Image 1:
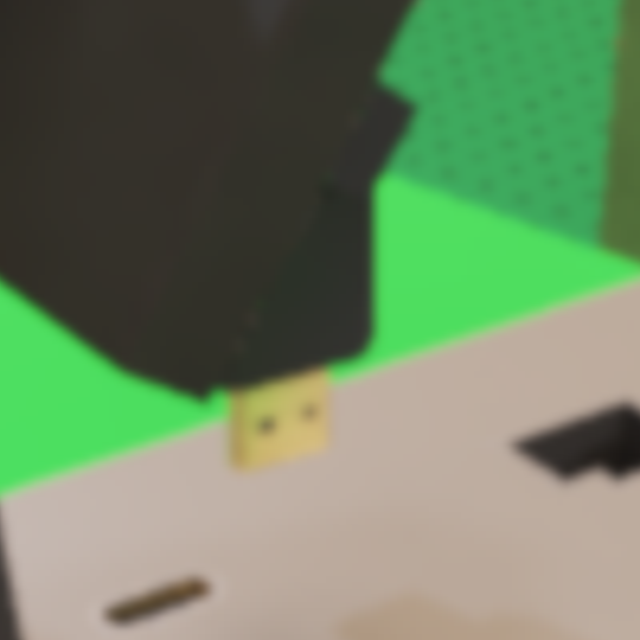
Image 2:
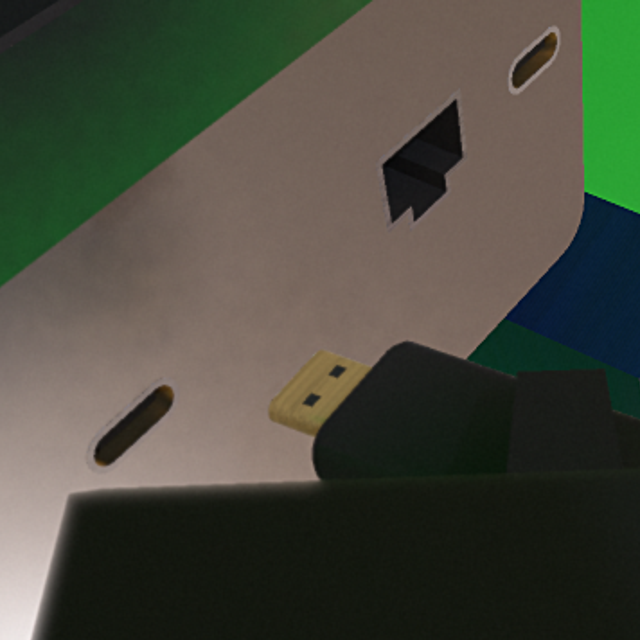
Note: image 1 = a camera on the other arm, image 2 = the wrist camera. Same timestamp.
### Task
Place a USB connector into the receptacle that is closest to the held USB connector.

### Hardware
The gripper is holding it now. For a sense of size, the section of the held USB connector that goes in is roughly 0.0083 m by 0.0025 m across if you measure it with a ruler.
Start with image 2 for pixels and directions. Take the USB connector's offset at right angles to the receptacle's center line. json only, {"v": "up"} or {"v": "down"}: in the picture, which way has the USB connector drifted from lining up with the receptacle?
{"v": "up"}

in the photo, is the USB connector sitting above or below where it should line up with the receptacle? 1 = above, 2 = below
1

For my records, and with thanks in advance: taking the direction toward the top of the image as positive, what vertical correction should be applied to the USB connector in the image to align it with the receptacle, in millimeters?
-9.2 mm

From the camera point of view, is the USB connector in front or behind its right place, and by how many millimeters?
Behind, 5.0 mm

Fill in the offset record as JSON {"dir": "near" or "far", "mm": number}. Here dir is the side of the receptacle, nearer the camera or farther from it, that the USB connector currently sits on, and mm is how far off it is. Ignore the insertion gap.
{"dir": "far", "mm": 5.0}

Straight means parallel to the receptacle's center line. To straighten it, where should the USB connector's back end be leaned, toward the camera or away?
It should be leaned away from the camera.

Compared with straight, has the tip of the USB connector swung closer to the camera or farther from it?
farther

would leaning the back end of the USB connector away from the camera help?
yes

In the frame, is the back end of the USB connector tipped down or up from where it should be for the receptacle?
up

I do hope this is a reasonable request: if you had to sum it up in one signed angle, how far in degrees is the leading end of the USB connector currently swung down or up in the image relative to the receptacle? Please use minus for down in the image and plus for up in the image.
-5°
